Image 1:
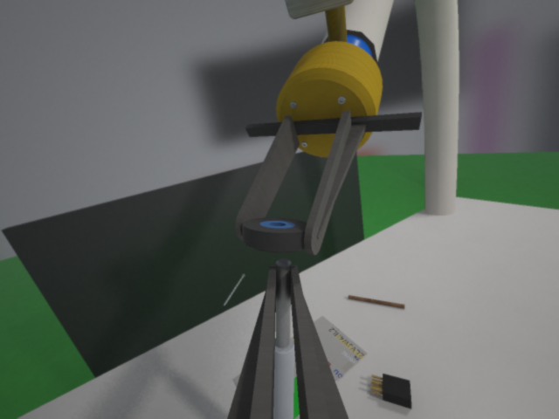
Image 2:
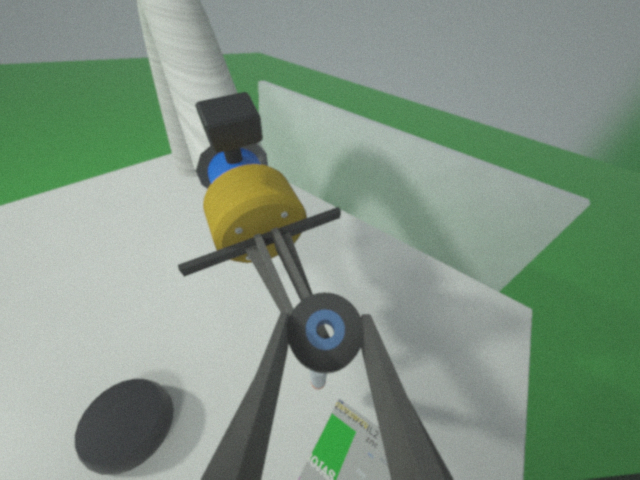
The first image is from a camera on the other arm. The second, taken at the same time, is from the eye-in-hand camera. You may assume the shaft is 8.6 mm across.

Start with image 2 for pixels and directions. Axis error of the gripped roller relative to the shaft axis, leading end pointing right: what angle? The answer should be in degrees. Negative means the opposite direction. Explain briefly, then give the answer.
Leading end at (324, 333)
10 mm back along its center line: (325, 328)
If it were straight, that would be at (325, 327)
The difference has a component of 0.2 px left
At about 2.09 px/mm, that's 0.2 / 2.09 = 0.1 mm
Its back end leans asin(0.1 / 10) = 1° that way, so its leading end points right
Answer: 1
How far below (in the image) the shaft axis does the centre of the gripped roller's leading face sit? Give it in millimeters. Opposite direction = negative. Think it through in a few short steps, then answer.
Leading end at (324, 333), shaft at (319, 345)
Gap along the axis ≈ 11.7 mm
Pushed straight on, it lands at (324, 339)
Its miss has a component of 5.3 px toward the top of the picture
Scale that way ≈ 1.91 px/mm
Offset = 5.3 / 1.91 = 2.8 mm
Answer: -2.8
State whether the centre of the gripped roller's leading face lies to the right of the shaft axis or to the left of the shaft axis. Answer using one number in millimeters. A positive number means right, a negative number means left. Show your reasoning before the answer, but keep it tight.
Leading end at (324, 333), shaft at (319, 345)
Gap along the axis ≈ 11.7 mm
Pushed straight on, it lands at (324, 339)
Its miss has a component of 5.1 px right
Scale that way ≈ 1.84 px/mm
Offset = 5.1 / 1.84 = 2.8 mm
Answer: 2.8
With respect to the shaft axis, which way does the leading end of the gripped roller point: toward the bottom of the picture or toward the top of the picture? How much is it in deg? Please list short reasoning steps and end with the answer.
Leading end at (324, 333)
10 mm back along its center line: (325, 328)
If it were straight, that would be at (325, 327)
The difference has a component of 1.7 px toward the bottom of the picture
At about 2.1 px/mm, that's 1.7 / 2.1 = 0.8 mm
Its back end leans asin(0.8 / 10) = 5° that way, so its leading end points toward the top of the picture
Answer: Up, 5°
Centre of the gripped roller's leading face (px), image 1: (276, 241)
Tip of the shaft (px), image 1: (283, 260)
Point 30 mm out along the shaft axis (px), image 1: (283, 208)
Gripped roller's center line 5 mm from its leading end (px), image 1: (277, 232)
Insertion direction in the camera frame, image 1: [0.00, 0.98, 0.22]
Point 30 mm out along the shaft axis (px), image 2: (319, 327)
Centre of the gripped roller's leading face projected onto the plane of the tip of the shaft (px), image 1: (276, 261)
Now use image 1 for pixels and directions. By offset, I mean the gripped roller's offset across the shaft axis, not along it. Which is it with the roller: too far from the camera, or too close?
Too close to the camera, 1.3 mm.
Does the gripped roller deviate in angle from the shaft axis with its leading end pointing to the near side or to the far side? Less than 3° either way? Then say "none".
Near side
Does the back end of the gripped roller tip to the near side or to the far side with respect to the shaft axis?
Far side
